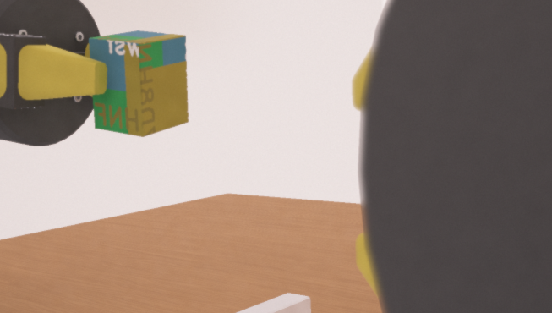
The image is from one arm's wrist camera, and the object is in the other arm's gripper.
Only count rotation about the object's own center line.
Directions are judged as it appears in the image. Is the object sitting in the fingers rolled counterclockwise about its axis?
Yes
